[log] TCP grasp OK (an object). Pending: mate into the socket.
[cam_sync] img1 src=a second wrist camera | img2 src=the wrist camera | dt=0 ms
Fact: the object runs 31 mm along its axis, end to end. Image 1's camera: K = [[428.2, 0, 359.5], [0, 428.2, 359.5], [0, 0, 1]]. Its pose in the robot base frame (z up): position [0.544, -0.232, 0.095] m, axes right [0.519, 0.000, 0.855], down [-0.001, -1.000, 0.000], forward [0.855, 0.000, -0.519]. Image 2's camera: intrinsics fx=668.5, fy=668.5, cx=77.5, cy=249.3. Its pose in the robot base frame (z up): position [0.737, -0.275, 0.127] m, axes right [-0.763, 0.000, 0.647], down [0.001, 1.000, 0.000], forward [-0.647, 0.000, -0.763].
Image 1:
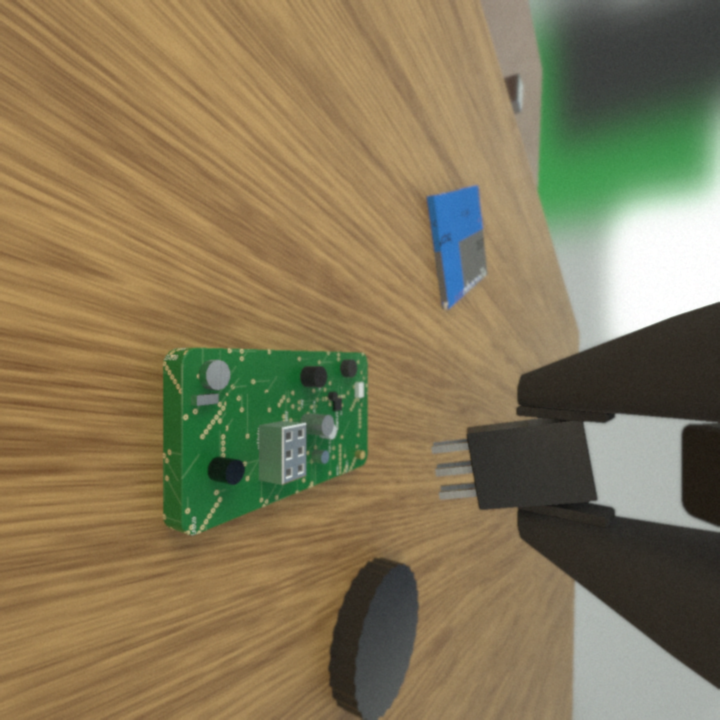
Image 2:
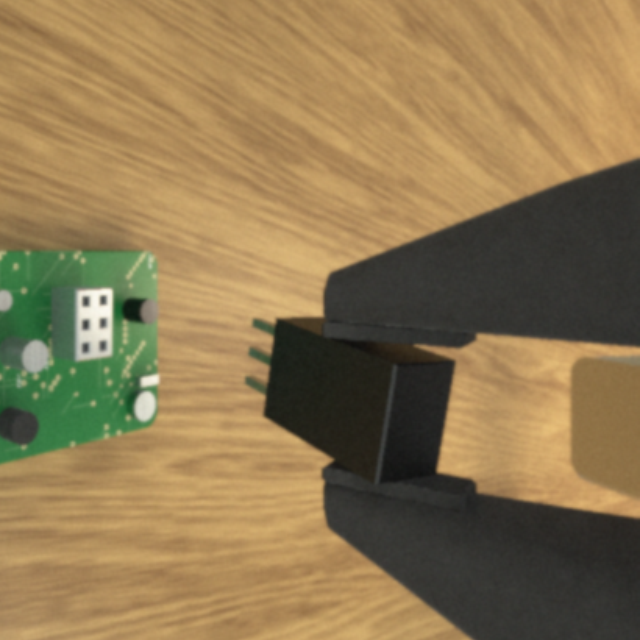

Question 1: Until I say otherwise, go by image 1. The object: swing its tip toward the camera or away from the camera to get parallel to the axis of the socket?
away
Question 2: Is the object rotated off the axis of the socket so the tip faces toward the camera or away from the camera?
toward
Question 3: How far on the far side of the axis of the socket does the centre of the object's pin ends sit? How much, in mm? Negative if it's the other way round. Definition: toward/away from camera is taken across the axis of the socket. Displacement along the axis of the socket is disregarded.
-1.3
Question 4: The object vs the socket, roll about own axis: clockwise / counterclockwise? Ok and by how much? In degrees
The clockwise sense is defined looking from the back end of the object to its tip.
0°
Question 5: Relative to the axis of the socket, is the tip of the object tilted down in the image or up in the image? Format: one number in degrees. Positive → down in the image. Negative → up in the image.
14
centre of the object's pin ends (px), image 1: (436, 469)
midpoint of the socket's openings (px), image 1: (295, 452)
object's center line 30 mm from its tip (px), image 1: (577, 455)
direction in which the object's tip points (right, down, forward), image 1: [-0.96, 0.16, 0.24]
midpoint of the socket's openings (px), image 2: (95, 323)
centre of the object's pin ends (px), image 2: (264, 350)
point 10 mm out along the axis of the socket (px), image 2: (127, 327)
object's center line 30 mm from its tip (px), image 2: (409, 418)
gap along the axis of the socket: 42.6 mm
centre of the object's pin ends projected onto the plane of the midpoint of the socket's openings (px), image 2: (98, 328)
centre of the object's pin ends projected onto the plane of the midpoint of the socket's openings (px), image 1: (293, 449)
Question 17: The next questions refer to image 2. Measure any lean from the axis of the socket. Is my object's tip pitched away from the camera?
Yes.
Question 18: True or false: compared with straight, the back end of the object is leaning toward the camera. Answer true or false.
true
